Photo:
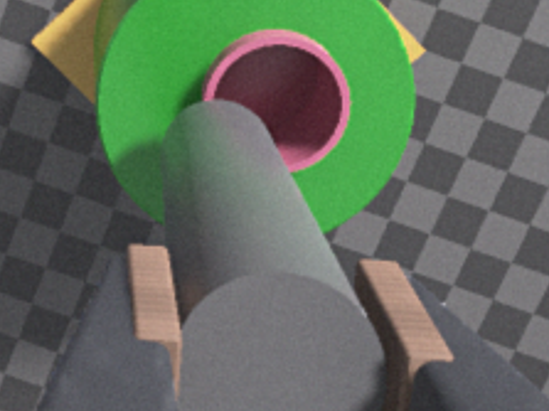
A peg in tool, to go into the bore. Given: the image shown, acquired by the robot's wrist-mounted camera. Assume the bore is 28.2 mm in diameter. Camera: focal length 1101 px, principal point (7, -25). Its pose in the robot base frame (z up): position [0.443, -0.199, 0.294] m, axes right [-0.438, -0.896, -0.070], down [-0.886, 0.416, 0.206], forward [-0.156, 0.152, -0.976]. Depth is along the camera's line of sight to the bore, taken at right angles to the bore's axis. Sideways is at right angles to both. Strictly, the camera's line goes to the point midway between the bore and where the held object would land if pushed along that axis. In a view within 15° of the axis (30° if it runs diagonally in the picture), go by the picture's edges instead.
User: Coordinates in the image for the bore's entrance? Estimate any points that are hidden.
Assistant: (276, 106)
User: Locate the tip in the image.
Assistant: (216, 154)
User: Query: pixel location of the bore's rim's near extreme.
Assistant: (253, 49)
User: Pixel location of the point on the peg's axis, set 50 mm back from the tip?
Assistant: (234, 219)
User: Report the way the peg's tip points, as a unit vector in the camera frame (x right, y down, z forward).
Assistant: [0.13, -0.06, 0.99]
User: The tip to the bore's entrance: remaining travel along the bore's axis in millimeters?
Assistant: 6 mm
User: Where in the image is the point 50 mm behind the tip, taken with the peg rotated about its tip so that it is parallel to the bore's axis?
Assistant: (250, 260)
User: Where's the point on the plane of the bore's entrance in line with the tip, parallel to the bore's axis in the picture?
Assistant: (213, 144)
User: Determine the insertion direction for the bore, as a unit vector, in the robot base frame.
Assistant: [0.00, 0.00, -1.00]
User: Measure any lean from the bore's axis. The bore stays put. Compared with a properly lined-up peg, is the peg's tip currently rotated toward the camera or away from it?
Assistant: The tip is rotated 9° away from the camera.
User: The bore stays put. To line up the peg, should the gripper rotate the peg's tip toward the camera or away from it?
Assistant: Rotate the tip 9° toward the camera.
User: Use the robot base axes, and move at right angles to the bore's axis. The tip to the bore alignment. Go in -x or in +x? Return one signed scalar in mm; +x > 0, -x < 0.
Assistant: 2
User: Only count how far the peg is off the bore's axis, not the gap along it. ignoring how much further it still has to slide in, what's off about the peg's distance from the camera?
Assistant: it's too far
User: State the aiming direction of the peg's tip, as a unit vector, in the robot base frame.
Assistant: [-0.16, 0.01, -0.99]
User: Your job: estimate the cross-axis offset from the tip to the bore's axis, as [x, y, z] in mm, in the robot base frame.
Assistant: [2.3, -16.1, 0.0]
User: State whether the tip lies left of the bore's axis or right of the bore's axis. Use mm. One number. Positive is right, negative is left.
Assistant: -16
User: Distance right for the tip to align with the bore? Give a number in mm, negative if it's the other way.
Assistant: 16
